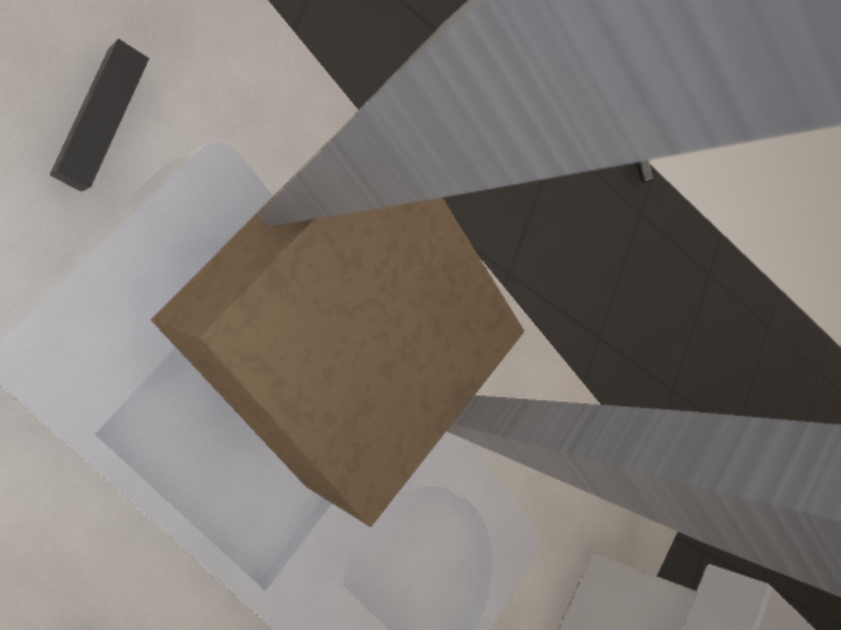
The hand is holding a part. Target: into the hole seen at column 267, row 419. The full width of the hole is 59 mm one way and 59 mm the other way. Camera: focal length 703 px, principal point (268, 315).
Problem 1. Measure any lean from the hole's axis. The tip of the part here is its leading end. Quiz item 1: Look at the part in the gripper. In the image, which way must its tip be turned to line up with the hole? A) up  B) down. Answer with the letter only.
B
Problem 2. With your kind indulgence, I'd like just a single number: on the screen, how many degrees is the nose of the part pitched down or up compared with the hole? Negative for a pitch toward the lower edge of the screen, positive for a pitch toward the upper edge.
+4.7°
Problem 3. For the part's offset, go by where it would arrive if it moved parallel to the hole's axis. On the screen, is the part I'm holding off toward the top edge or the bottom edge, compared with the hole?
top
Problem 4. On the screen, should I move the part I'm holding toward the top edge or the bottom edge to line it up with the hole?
bottom
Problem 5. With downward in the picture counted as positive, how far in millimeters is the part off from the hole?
-25.0 mm
